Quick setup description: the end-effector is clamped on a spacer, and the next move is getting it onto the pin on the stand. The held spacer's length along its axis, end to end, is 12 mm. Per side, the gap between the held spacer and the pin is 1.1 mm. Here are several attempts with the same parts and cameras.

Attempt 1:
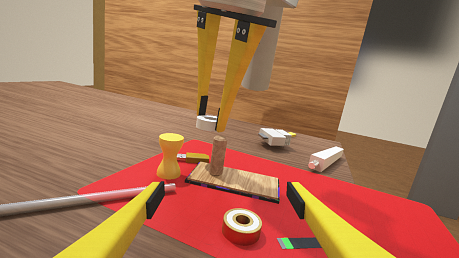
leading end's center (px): (210, 128)
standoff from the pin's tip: 0.8 mm

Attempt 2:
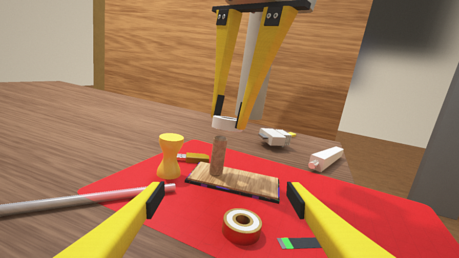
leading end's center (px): (227, 128)
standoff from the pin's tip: 9.6 mm

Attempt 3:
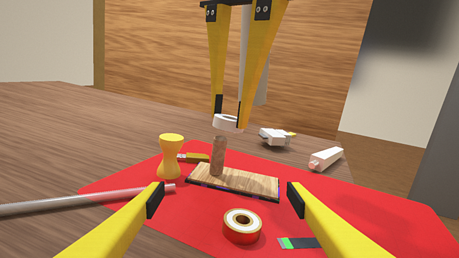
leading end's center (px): (227, 128)
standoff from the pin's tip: 11.1 mm

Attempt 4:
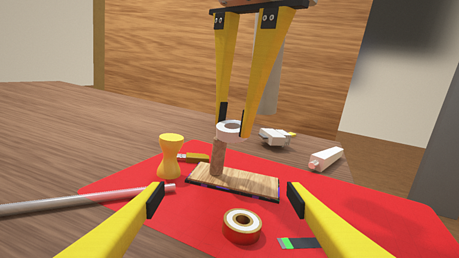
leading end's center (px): (232, 136)
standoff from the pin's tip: 4.5 mm

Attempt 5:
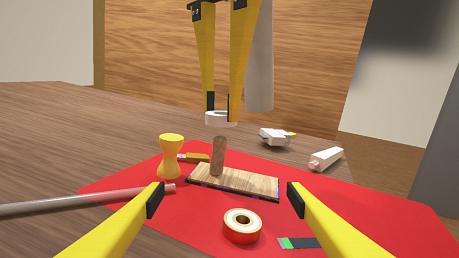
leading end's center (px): (221, 124)
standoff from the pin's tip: 15.6 mm
